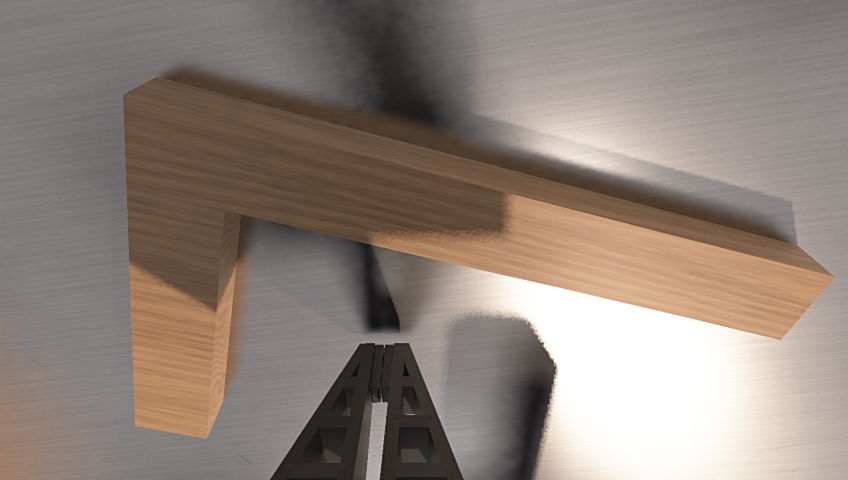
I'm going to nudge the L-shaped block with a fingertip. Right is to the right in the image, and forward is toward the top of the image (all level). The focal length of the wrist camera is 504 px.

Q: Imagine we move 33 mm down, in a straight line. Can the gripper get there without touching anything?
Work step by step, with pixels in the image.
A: Path of the gripper's tip: (385, 350) to (393, 273)
Height above the table: 5 mm to -29 mm
After 6 mm, a finger hits the table at (384, 342).
Answer: No.
